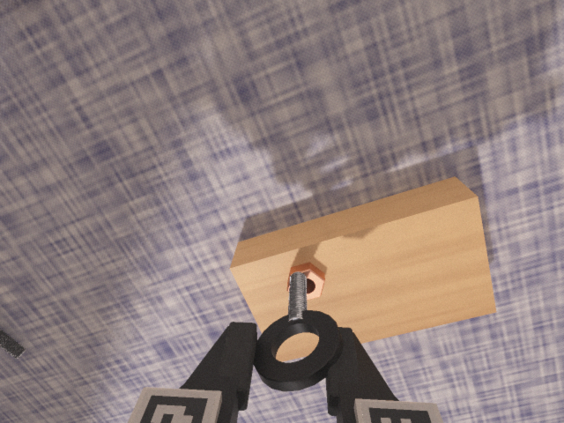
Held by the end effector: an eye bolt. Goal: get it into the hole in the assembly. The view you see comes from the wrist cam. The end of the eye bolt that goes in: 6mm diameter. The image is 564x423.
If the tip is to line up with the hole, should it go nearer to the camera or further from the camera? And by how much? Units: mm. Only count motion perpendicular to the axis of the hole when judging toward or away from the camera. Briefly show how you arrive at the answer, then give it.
Tip at (298, 278), hole at (305, 286)
Gap along the axis ≈ 0.2 mm
Pushed straight in, it lands at (298, 278)
Its miss has a component of 8.1 px nearer to the camera
Scale that way ≈ 2.36 px/mm
Offset = 8.1 / 2.36 = 3.4 mm
Answer: further, 3.4 mm

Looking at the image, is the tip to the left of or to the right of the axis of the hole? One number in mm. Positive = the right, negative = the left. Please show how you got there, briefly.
Tip at (298, 278), hole at (305, 286)
Gap along the axis ≈ 0.2 mm
Pushed straight in, it lands at (298, 278)
Its miss has a component of 7.7 px to the left
Scale that way ≈ 2.86 px/mm
Offset = 7.7 / 2.86 = 2.7 mm
Answer: -2.7
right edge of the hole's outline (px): (315, 286)
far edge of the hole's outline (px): (305, 294)
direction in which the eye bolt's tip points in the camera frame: [0.05, -0.42, 0.91]
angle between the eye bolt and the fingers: 0 deg
